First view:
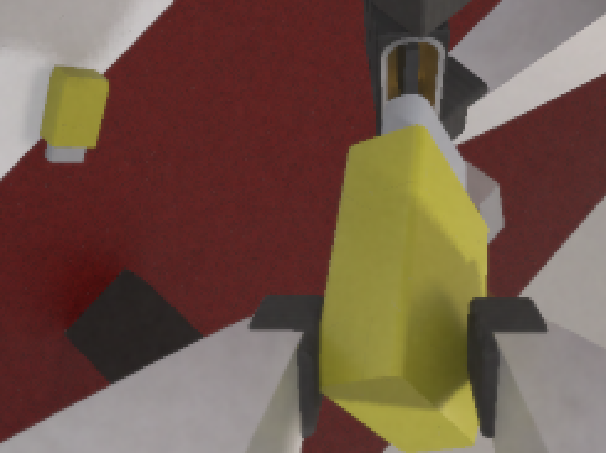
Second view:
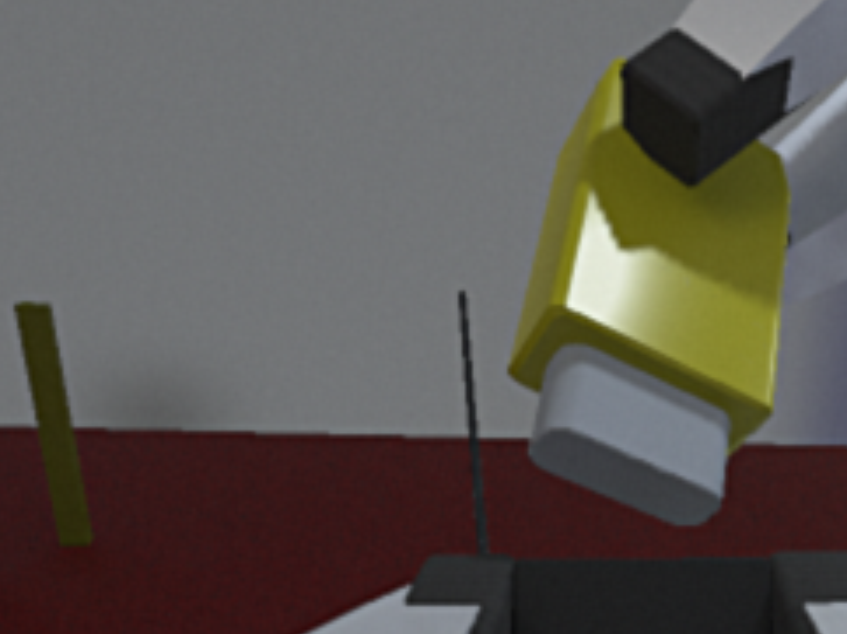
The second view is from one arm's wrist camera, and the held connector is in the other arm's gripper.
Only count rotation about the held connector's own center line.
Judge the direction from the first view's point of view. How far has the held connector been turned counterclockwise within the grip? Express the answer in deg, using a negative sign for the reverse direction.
28.2

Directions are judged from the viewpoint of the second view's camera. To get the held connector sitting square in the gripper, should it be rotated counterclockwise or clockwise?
counterclockwise
